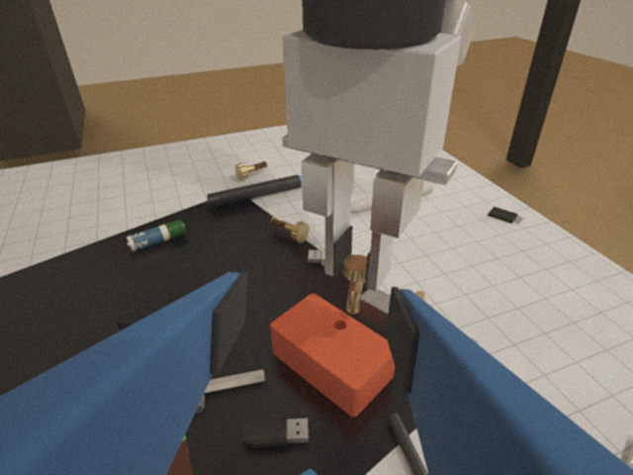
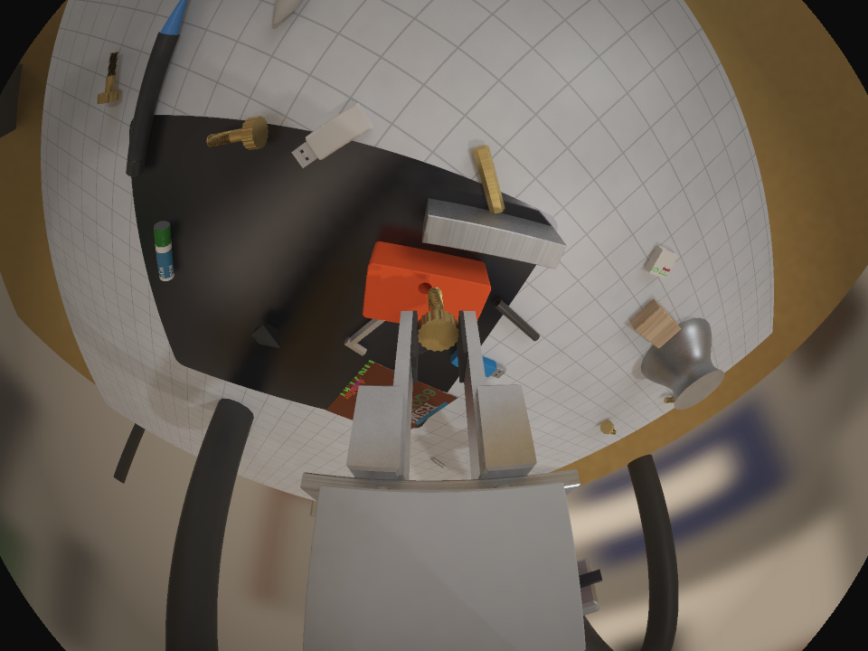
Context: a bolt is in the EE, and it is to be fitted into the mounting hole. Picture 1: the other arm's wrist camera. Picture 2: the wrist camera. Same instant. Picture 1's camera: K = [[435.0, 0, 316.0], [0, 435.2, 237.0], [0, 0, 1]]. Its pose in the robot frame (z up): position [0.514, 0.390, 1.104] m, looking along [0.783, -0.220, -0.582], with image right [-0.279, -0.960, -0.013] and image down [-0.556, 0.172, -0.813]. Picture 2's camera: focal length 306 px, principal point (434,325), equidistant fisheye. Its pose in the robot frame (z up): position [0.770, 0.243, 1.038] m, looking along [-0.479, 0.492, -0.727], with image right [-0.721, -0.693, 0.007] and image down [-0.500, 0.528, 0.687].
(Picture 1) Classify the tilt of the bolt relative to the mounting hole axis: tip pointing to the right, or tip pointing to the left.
Left
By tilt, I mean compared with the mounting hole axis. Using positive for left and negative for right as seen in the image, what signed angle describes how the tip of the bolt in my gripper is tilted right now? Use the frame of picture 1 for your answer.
4°
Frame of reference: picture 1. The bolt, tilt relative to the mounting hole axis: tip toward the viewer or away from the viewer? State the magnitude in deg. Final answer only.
4 degrees toward
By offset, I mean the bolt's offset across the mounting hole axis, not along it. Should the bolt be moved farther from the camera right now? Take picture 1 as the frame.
No
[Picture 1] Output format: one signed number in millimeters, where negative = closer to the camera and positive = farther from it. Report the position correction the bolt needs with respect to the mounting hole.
-2.7
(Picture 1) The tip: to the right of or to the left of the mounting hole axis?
Right
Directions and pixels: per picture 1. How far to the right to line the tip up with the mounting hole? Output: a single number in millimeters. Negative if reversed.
-7.5
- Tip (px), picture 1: (352,309)
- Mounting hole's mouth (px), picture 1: (340,325)
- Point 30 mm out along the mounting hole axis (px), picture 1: (341,290)
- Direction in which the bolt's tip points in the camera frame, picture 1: [-0.06, 0.85, 0.53]
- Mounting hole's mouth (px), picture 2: (425,288)
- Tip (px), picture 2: (434,293)
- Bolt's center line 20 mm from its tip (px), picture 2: (436,314)
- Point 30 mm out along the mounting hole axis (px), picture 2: (424,323)
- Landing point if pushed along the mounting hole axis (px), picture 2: (434,280)
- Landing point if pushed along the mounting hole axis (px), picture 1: (351,322)
